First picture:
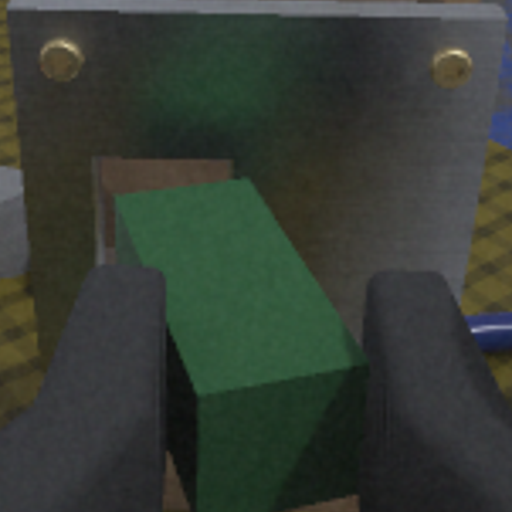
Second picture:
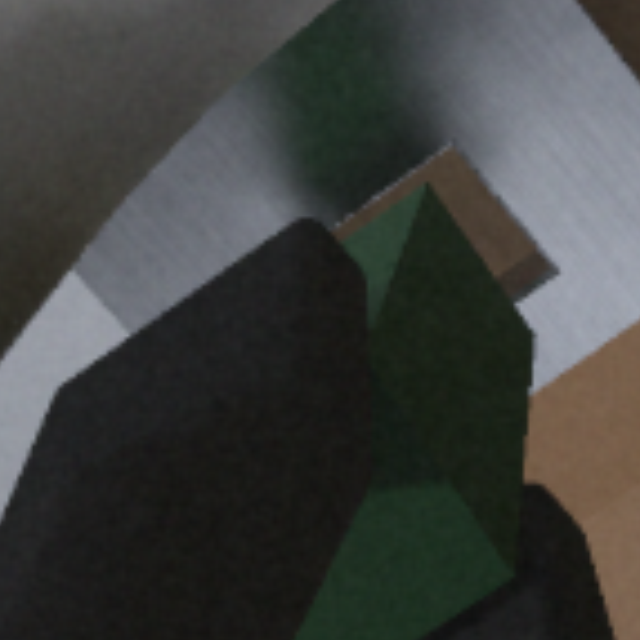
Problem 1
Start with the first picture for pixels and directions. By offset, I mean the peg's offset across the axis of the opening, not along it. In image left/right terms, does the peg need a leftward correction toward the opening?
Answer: Yes
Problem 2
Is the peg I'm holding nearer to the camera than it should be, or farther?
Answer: It's nearer than it should be.
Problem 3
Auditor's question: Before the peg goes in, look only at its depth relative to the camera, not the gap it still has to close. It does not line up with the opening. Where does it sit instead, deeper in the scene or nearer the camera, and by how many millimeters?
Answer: Nearer the camera, 1.9 mm
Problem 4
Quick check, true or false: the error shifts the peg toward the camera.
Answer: True
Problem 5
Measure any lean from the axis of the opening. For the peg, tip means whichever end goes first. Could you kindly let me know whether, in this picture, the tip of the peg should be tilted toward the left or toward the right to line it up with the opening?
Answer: The tip should be tilted toward the right.
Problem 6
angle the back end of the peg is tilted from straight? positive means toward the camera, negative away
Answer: +3°
